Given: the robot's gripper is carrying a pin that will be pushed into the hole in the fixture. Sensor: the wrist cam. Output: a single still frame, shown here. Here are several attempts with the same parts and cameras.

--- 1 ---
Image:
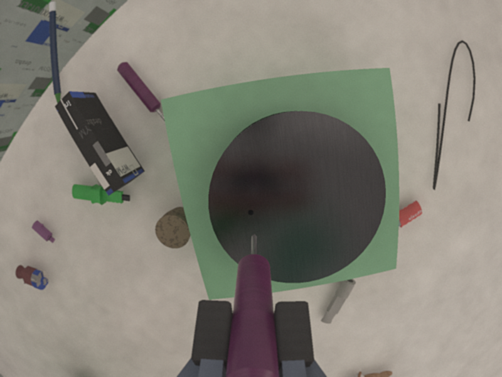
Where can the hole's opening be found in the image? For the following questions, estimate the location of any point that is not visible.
(250, 212)
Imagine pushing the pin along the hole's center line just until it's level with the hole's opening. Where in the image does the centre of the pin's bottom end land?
(254, 210)

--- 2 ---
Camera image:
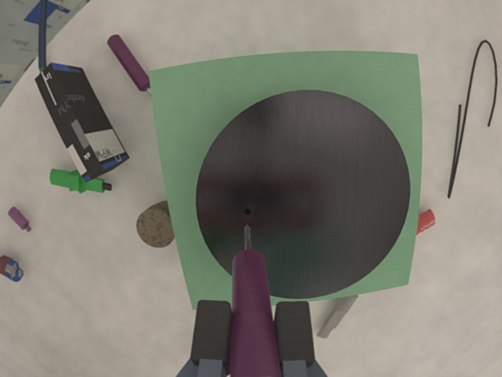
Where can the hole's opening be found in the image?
(247, 211)
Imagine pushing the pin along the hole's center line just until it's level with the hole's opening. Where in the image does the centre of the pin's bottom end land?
(247, 221)

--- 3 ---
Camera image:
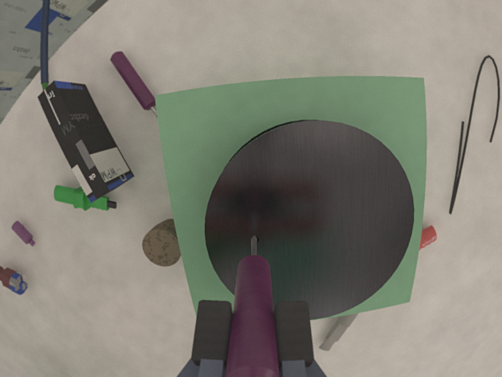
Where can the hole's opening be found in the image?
(255, 239)
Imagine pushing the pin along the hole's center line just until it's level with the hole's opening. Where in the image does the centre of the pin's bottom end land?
(254, 235)

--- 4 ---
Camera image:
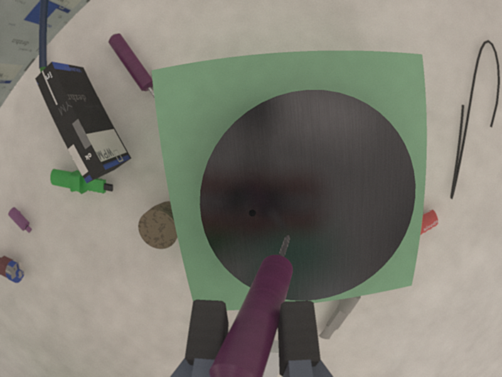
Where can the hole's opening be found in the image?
(252, 213)
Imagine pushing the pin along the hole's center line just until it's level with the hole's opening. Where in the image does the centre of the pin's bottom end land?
(287, 232)

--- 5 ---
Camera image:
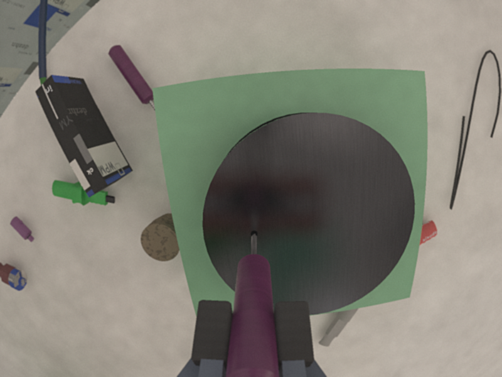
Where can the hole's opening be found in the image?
(254, 233)
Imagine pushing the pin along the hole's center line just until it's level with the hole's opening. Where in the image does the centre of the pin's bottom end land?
(254, 233)

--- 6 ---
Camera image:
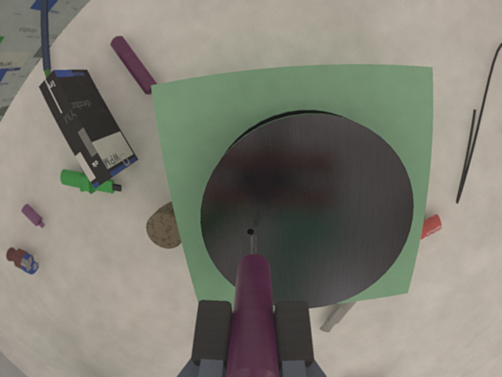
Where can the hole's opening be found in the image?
(250, 231)
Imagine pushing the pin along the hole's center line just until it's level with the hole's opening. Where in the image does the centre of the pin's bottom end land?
(254, 230)

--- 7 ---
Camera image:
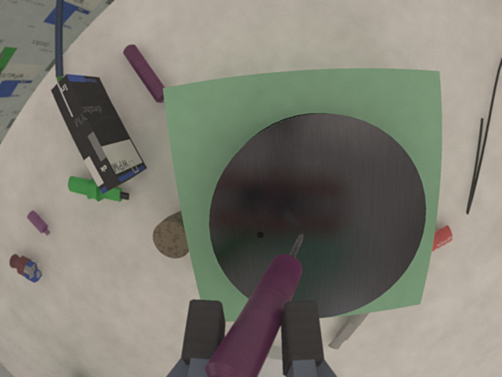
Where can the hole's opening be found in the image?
(260, 234)
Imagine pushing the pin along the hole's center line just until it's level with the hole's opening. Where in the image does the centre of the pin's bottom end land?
(302, 232)

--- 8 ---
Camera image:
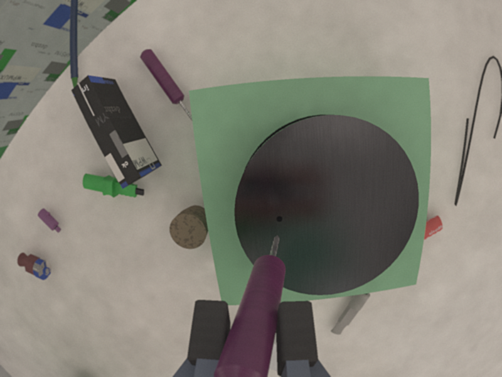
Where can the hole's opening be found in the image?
(279, 219)
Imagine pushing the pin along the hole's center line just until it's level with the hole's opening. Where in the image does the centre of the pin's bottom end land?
(276, 218)
